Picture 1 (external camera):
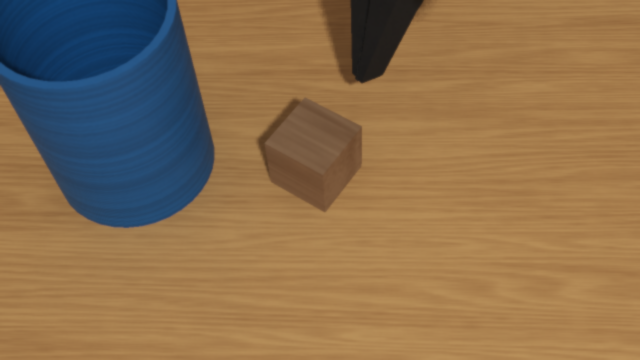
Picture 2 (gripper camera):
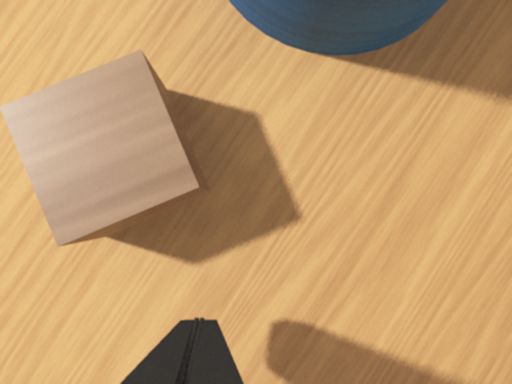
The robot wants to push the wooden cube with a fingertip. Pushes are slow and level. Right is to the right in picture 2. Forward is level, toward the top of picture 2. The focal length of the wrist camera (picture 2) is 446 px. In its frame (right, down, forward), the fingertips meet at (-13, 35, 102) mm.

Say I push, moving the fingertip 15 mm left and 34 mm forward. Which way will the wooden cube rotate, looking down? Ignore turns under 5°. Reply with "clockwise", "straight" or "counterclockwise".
straight

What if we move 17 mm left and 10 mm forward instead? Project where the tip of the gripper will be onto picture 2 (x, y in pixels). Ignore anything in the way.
(127, 299)

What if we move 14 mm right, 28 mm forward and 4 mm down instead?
(261, 223)

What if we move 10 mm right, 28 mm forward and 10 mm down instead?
(244, 220)

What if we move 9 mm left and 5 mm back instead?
(158, 369)
